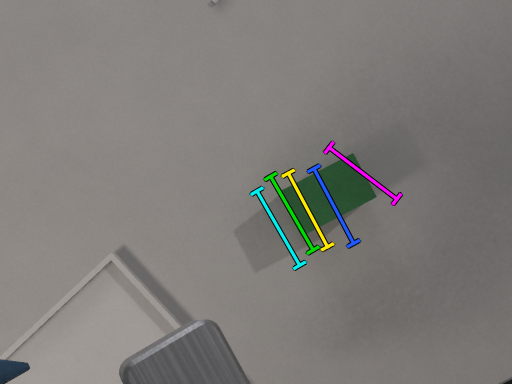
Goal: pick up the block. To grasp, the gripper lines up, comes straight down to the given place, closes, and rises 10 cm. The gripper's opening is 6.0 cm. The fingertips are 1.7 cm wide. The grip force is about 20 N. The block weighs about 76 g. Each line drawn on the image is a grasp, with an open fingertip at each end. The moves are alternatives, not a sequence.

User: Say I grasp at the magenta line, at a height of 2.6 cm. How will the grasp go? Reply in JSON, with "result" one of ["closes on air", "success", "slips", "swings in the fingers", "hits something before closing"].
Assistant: {"result": "slips"}

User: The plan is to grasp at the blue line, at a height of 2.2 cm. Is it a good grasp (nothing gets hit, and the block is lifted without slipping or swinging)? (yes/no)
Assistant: yes

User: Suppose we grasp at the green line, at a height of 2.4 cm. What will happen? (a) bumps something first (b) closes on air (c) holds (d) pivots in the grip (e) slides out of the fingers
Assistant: c

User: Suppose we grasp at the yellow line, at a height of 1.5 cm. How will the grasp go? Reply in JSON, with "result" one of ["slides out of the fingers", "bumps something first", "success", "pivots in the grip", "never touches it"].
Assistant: {"result": "success"}
